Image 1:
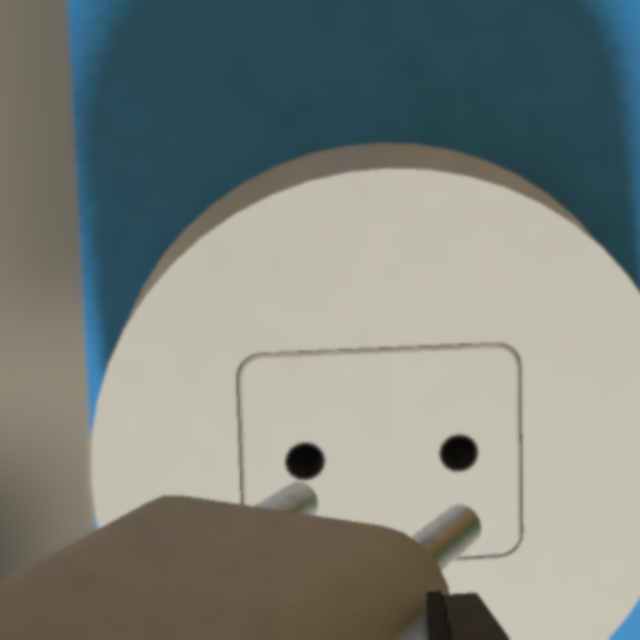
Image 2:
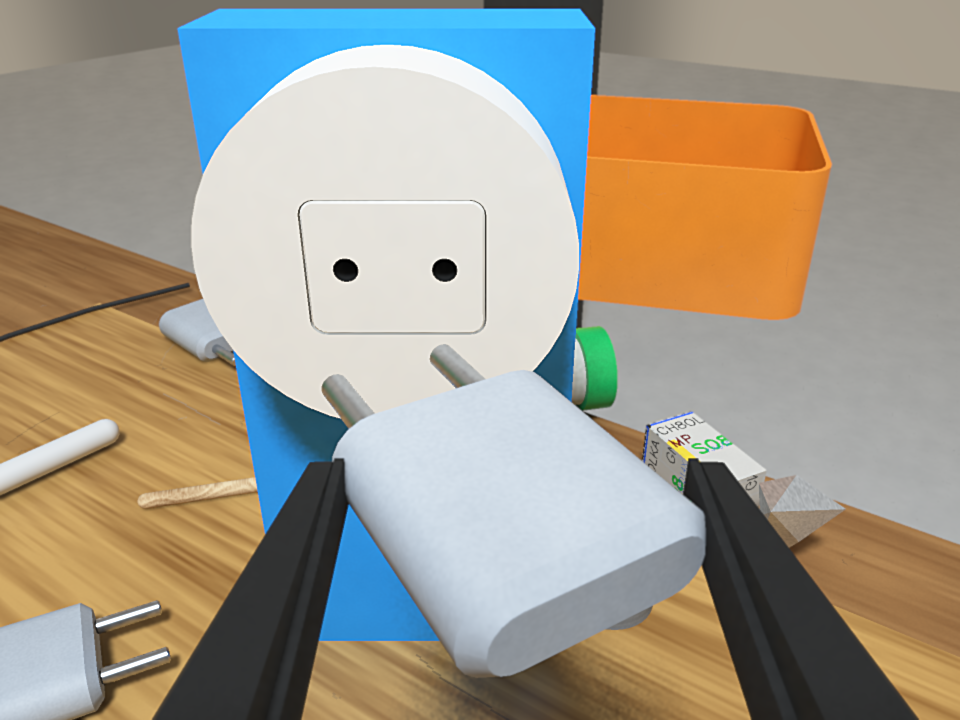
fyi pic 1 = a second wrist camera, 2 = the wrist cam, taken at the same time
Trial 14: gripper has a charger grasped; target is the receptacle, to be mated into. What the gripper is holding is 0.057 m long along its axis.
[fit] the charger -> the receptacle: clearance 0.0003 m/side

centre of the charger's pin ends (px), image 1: (381, 511)
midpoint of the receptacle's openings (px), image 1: (382, 457)
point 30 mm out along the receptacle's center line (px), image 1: (396, 552)
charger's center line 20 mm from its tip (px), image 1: (282, 581)
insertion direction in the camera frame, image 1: [-0.13, -0.15, 0.98]
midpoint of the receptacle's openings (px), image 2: (395, 270)
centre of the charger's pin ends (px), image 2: (388, 369)
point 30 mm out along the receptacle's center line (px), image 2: (377, 346)
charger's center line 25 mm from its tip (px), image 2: (462, 450)
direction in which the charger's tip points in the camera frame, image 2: [-0.50, -0.44, 0.74]
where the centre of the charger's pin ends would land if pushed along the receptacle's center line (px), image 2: (403, 291)
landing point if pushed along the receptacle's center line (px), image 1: (370, 423)
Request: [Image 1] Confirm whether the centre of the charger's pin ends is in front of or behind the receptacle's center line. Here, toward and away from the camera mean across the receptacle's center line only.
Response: in front
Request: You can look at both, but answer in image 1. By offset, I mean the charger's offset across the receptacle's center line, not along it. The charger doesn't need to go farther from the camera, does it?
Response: Yes, it does.
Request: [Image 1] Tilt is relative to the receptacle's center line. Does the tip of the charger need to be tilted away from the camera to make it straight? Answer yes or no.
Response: no
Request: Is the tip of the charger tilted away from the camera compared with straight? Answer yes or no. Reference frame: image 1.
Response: yes
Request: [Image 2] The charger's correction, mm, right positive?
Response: -2.4 mm
